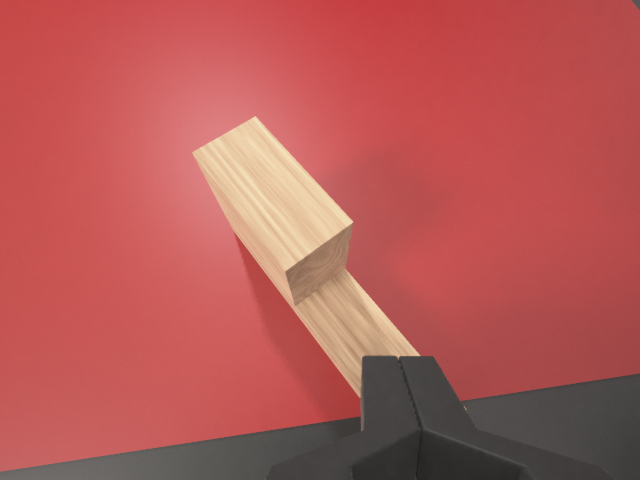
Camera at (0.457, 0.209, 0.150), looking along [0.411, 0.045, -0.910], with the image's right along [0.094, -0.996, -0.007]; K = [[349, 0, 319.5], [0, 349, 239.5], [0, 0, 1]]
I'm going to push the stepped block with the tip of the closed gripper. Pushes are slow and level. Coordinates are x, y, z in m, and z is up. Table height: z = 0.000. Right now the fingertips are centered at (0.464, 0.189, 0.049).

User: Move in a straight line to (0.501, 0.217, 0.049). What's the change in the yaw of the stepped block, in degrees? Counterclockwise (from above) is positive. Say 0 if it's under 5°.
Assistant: 0

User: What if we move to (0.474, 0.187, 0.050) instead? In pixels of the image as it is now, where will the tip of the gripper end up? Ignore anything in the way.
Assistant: (405, 339)
